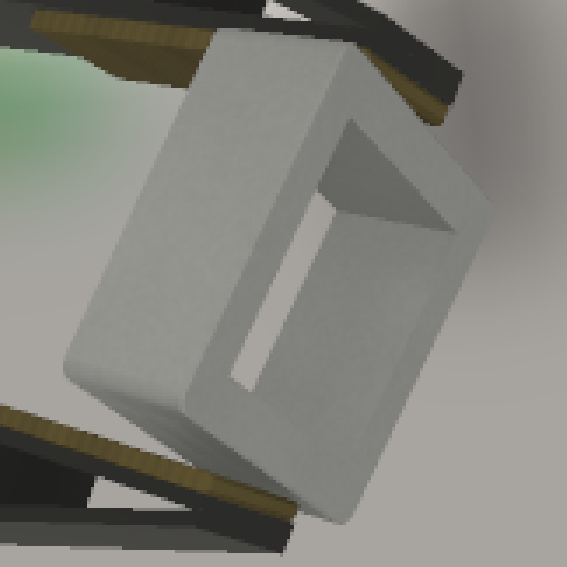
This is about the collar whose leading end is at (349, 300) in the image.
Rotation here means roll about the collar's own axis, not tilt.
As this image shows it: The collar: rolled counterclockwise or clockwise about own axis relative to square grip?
clockwise
